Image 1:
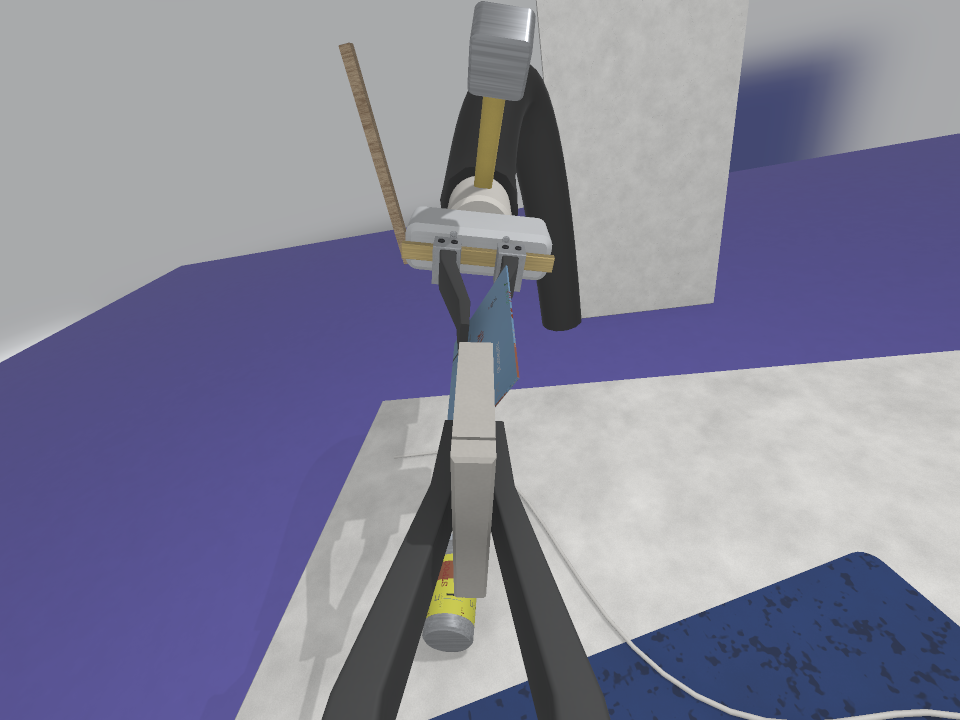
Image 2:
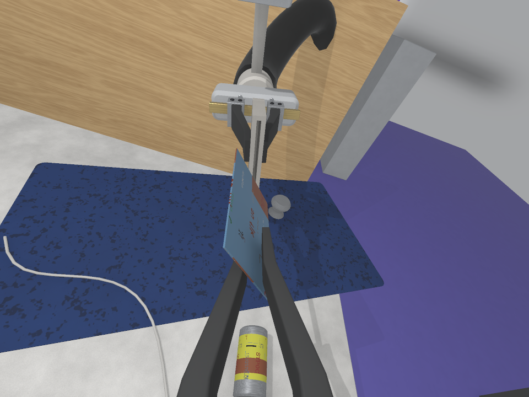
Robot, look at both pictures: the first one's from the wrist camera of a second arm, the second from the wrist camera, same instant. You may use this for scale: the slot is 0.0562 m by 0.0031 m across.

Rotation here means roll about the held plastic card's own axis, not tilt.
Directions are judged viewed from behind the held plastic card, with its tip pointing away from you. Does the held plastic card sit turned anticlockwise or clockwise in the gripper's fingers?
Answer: Anticlockwise
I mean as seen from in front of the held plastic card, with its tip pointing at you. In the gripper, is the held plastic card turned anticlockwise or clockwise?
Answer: Clockwise
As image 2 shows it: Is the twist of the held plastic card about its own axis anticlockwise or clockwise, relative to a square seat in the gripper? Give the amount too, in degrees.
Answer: Anticlockwise, 24°
